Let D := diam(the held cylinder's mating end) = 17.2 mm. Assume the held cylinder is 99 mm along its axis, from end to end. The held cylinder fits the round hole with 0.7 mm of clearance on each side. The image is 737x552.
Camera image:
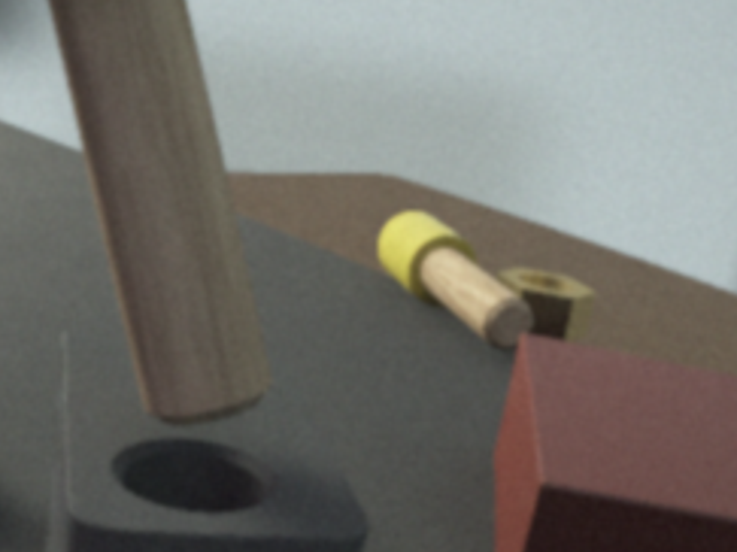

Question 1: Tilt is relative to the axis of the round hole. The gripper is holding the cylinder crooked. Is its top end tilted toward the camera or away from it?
away

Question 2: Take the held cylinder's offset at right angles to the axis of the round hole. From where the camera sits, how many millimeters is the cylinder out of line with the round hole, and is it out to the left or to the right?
1.1 mm, to the right

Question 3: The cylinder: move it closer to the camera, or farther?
Closer

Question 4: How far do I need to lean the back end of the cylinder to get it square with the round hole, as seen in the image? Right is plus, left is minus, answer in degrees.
20°
